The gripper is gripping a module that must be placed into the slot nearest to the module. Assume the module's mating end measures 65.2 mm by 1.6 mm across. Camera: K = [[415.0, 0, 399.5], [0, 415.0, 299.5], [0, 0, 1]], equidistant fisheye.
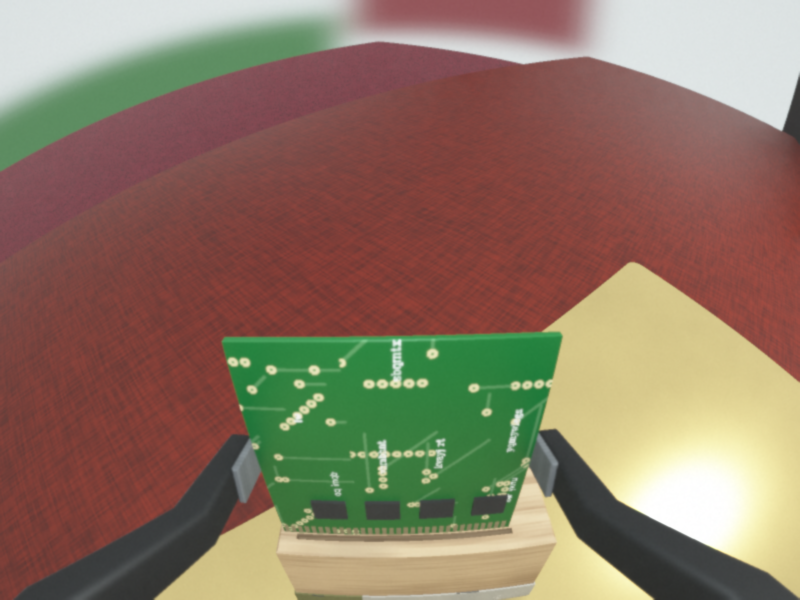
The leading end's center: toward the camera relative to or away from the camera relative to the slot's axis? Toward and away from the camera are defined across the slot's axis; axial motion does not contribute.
Toward
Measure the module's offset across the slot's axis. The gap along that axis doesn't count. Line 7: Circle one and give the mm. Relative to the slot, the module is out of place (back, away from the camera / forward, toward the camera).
Forward, toward the camera, 1.4 mm
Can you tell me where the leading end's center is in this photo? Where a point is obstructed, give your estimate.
[396, 532]
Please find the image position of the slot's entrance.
[405, 538]
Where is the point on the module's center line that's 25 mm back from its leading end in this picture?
[395, 481]
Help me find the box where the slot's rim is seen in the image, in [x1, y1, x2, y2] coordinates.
[298, 527, 510, 539]
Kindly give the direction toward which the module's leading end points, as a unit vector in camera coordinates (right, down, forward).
[0.01, 0.89, 0.46]
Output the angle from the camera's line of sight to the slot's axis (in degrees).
30
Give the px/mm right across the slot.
3.3
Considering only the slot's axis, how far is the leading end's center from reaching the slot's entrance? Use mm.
6.1 mm
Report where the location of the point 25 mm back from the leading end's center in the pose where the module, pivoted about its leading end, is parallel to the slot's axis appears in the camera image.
[395, 481]
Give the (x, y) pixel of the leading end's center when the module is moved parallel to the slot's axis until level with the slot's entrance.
[396, 542]
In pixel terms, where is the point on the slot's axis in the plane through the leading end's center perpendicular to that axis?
[405, 528]
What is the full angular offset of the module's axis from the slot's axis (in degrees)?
0
